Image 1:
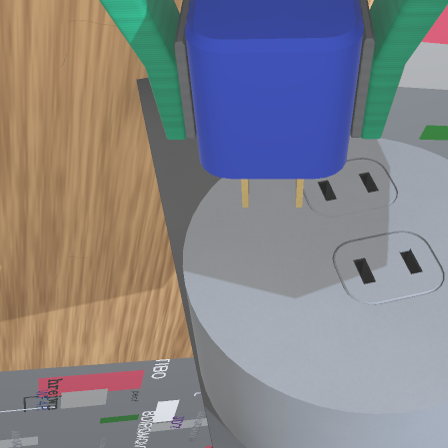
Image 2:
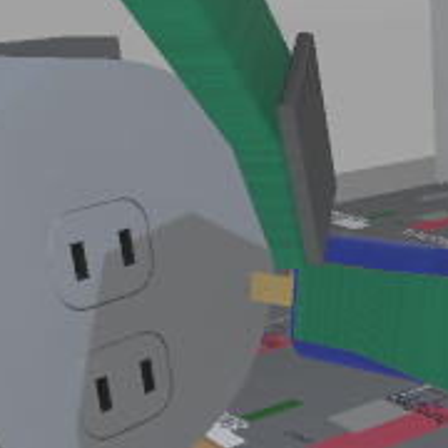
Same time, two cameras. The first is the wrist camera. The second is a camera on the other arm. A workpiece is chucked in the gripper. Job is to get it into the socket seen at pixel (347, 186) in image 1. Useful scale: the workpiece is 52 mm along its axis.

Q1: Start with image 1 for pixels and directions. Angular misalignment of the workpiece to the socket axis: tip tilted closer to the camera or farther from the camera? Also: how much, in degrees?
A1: 0°
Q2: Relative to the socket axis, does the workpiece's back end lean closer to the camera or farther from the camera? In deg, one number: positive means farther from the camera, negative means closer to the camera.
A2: 0
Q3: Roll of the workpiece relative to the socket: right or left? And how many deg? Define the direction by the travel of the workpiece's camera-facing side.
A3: Left, 15°
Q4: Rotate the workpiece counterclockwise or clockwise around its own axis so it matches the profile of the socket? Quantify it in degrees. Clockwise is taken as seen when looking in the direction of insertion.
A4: Counterclockwise, 15°
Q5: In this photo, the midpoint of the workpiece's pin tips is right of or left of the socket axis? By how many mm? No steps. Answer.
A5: Left, 19.6 mm
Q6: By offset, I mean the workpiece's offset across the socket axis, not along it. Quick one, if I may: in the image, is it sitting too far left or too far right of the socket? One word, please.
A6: left
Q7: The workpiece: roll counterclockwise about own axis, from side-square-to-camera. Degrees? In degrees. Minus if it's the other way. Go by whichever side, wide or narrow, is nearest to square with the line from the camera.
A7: 0
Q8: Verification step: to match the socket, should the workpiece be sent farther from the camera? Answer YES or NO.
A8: YES
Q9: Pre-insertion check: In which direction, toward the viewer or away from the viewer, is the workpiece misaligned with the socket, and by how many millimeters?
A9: Toward the viewer, 27.5 mm
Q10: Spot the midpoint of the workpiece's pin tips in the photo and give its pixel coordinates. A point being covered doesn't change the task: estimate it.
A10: (272, 199)
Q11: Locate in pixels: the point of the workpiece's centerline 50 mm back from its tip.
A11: (273, 9)
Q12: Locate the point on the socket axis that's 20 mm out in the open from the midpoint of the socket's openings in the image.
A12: (355, 133)
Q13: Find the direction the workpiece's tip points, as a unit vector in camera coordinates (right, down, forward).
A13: [0.05, 0.65, 0.76]
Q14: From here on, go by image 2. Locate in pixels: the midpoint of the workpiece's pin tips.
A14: (271, 285)
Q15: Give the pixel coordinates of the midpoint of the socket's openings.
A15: (126, 385)
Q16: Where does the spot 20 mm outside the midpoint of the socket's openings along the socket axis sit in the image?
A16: (188, 401)
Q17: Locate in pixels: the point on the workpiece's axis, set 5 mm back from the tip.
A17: (288, 288)
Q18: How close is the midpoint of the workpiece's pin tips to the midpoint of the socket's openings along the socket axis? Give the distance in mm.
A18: 21.4 mm
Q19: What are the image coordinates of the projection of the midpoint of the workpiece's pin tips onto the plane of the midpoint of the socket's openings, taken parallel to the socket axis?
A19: (205, 273)
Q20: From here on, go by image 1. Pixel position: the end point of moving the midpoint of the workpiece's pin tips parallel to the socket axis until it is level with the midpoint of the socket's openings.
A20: (271, 253)
